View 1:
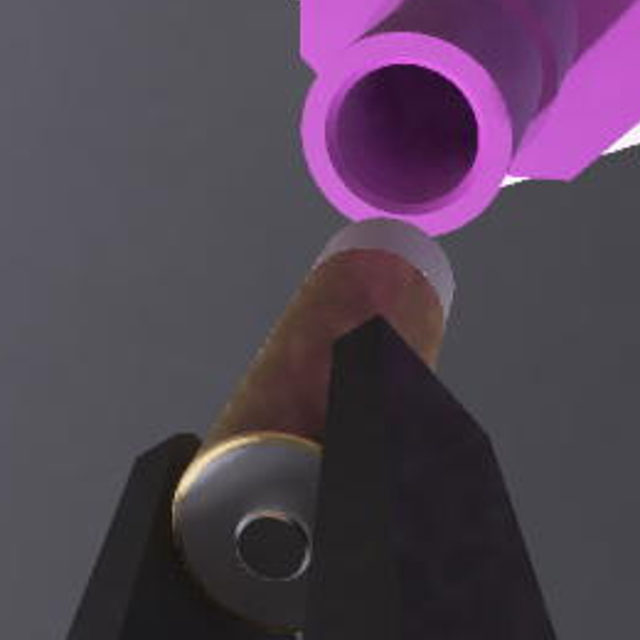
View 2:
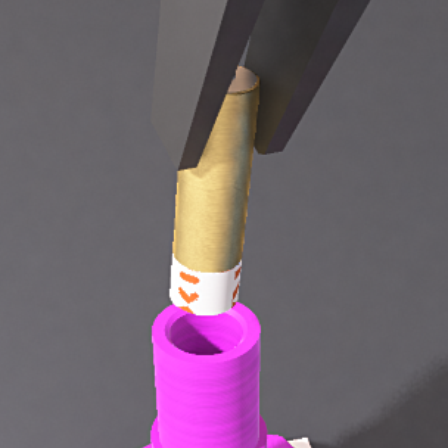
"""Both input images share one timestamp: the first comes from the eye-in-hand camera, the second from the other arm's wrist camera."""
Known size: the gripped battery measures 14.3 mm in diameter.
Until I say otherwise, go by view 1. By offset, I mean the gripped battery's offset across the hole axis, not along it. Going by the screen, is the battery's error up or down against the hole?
The error is down on the screen.
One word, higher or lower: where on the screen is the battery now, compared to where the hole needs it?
lower
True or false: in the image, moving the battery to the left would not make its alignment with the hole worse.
True
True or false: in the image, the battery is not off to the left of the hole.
True
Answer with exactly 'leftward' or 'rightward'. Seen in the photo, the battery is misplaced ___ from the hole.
rightward
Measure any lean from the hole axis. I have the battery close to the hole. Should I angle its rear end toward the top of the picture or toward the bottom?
Bottom
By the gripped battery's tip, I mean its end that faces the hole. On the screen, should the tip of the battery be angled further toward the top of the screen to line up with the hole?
Yes
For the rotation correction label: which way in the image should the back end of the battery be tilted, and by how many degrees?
Left, 5°
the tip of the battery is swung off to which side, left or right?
left
